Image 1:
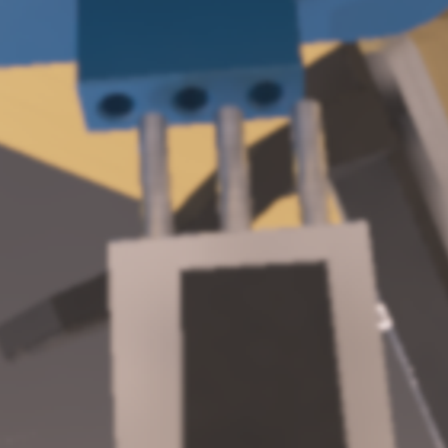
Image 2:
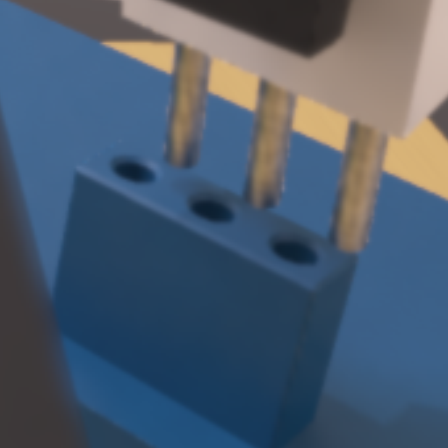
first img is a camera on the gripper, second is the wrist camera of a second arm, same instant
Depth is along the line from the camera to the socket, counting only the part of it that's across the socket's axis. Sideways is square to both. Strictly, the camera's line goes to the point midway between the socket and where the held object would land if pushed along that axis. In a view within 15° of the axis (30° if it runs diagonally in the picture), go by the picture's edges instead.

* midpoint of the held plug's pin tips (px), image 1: (227, 114)
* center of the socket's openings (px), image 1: (192, 102)
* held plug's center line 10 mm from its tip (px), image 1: (234, 200)
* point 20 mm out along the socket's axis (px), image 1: (200, 256)
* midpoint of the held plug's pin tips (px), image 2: (261, 196)
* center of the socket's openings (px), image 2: (213, 207)
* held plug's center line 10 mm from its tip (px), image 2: (275, 105)
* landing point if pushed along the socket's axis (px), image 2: (255, 223)
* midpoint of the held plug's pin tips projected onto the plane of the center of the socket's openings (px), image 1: (226, 95)
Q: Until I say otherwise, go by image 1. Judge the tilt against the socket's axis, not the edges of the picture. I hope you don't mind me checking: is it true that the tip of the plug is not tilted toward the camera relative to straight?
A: No
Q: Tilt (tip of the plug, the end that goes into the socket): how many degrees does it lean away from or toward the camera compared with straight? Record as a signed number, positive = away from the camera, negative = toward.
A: -11°
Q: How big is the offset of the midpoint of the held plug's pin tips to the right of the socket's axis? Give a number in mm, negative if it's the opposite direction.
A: +4
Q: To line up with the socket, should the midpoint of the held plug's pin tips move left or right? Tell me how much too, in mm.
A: 4 mm left
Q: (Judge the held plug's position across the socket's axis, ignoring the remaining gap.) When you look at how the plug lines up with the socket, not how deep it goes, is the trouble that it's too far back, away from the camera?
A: No
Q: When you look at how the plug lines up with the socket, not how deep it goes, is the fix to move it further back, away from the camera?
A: Yes
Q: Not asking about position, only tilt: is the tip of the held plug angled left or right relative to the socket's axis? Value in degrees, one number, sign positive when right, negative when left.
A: -1
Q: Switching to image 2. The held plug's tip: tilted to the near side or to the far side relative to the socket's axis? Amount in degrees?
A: 10° to the far side
